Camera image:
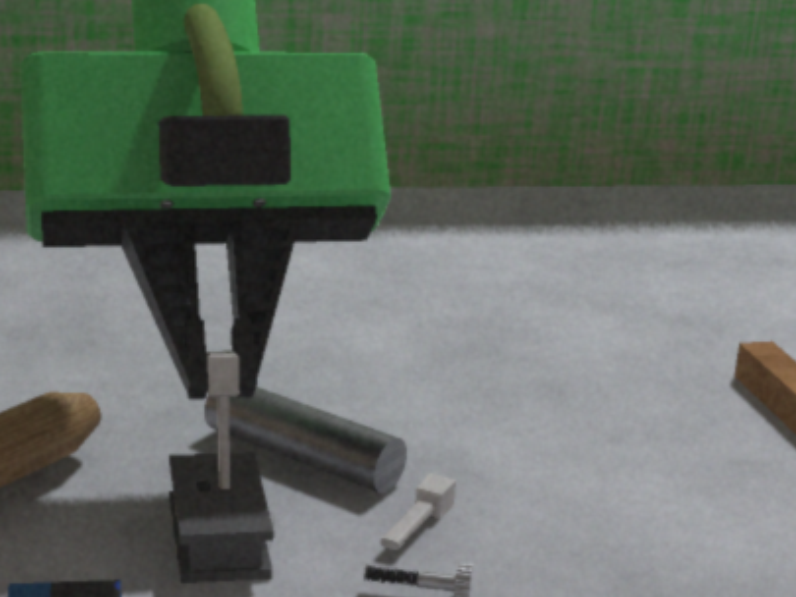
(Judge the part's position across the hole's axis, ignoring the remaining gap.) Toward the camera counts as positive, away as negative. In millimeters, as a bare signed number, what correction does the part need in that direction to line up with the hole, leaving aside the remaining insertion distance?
-3.1
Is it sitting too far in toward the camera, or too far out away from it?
Too far in toward the camera
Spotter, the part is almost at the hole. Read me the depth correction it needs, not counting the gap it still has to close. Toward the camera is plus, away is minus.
-3.1 mm
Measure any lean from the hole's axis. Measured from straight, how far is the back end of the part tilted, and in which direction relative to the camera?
16.9°, away from the camera
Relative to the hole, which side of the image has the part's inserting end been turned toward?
Right
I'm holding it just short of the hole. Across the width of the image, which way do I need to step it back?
To the left.
